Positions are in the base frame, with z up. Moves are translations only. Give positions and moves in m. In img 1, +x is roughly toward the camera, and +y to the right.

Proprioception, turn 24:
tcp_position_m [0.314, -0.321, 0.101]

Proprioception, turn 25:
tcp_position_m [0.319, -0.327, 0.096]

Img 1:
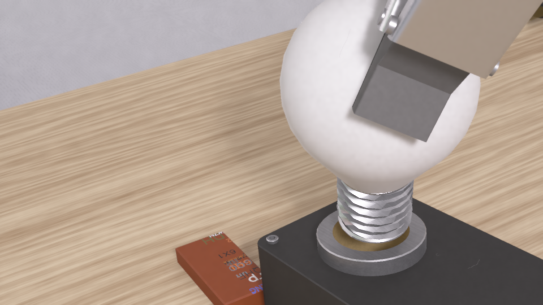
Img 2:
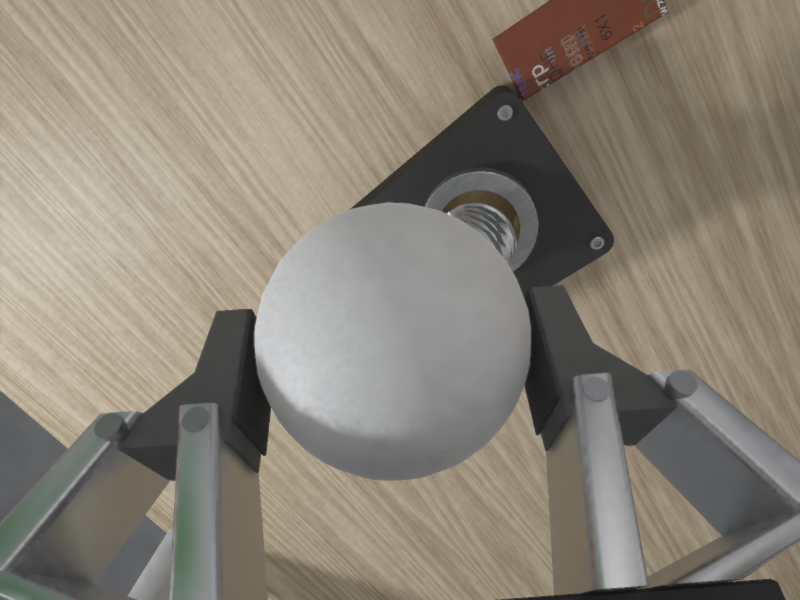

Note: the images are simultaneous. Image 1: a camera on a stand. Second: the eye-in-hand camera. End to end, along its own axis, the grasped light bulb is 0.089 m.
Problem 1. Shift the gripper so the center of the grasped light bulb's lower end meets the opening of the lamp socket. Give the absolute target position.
[0.319, -0.328, 0.091]
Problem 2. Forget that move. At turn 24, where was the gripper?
[0.314, -0.321, 0.101]
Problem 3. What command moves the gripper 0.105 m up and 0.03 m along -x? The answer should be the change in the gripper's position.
[-0.030, 0.000, 0.105]
